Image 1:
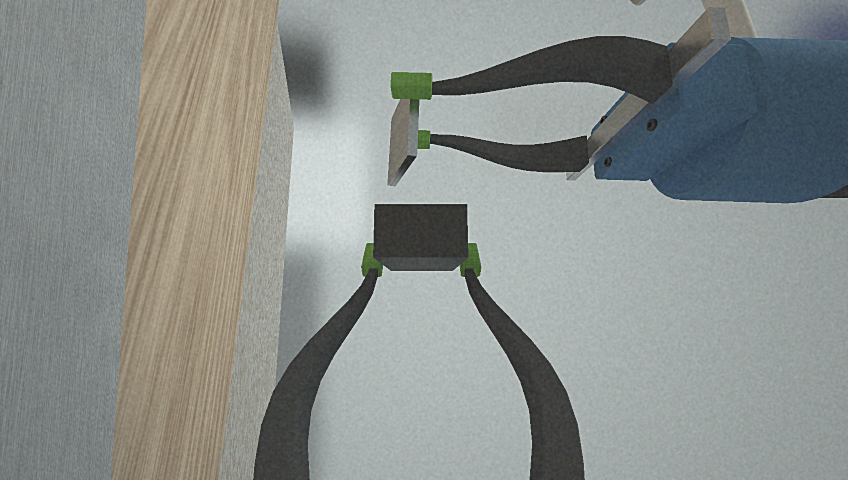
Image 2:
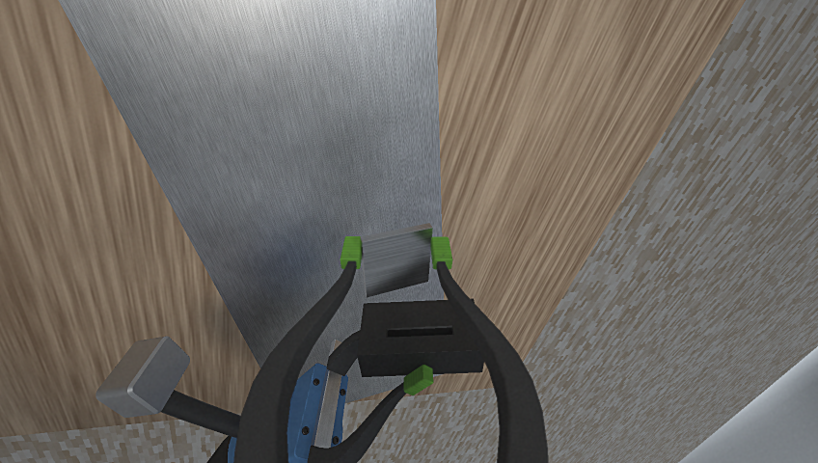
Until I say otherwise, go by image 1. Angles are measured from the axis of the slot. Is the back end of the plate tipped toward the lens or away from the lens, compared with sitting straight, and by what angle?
Away from the lens, 4°
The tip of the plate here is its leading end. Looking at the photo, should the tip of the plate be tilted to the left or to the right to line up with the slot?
To the right.
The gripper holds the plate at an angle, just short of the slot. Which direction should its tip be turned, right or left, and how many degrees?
Right, 2 degrees
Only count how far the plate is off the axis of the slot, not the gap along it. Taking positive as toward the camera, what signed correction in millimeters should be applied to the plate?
-10.9 mm
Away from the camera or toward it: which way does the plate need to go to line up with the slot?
away
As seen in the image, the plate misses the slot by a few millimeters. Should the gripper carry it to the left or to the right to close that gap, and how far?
To the right, 14.1 mm
